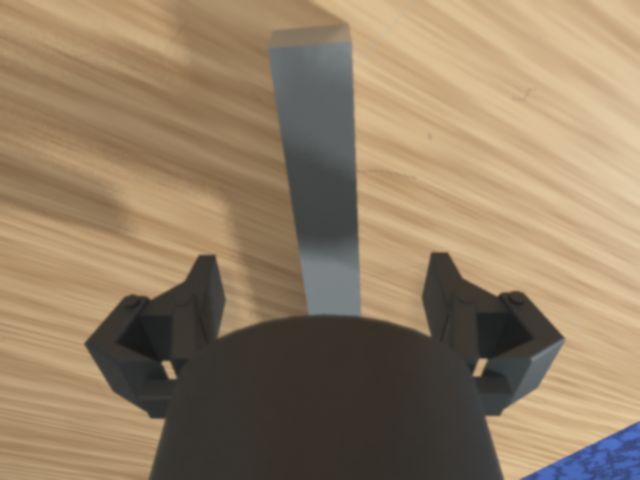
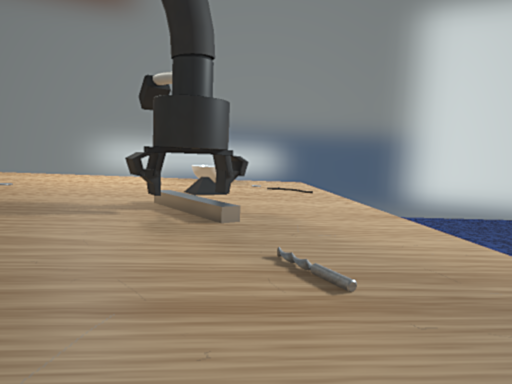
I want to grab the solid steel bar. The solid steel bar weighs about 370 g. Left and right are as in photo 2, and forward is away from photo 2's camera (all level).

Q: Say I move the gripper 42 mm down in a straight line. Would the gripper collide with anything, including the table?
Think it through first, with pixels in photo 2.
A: Path of the gripper's tip: (190, 193) to (189, 232)
Height above the table: 19 mm to -24 mm
After 19 mm, a finger hits the table at (224, 211).
Answer: Yes.
